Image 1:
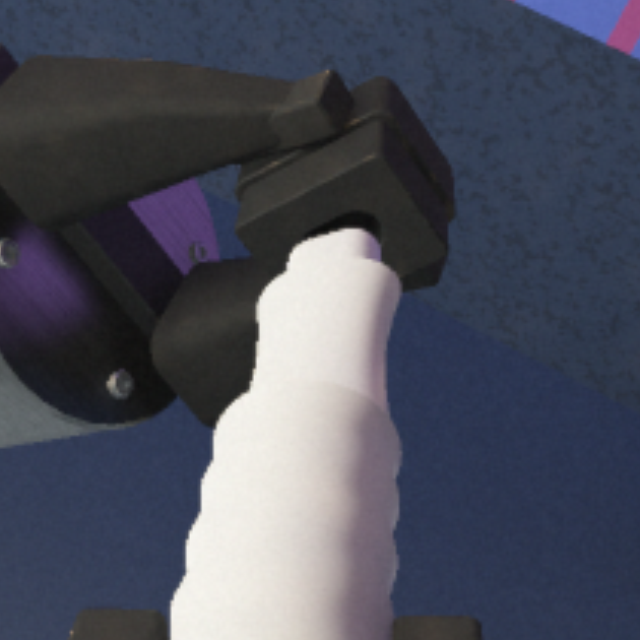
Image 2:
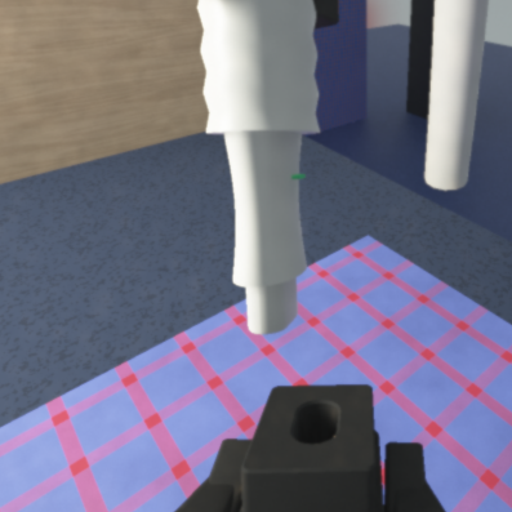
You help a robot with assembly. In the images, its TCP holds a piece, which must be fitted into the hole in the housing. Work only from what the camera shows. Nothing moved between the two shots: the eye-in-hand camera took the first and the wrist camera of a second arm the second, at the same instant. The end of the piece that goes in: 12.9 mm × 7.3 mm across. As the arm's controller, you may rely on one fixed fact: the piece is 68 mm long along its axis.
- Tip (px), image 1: [335, 254]
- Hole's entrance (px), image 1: [342, 242]
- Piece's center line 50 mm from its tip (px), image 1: [292, 557]
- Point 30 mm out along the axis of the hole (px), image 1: [329, 374]
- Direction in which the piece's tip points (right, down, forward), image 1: [0.01, -0.44, 0.90]
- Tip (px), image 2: [274, 321]
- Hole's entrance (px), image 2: [316, 420]
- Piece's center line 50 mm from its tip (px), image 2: [261, 56]
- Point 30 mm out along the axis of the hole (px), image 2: [314, 265]
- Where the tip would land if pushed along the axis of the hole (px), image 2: [276, 405]
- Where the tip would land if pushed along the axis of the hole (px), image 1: [342, 187]

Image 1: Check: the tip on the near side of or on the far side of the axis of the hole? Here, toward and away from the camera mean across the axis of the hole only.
Near side

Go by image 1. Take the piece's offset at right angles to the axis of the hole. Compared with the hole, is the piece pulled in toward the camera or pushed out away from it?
Pulled in

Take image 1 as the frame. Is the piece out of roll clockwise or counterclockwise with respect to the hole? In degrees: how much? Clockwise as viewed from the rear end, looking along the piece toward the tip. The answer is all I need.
Clockwise, 10.9 degrees

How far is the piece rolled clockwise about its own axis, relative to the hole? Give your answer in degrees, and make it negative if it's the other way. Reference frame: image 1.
10.9

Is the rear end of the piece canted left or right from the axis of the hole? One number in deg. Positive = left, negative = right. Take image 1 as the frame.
1.3

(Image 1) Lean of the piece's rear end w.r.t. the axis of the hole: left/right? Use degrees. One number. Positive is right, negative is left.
-1.3
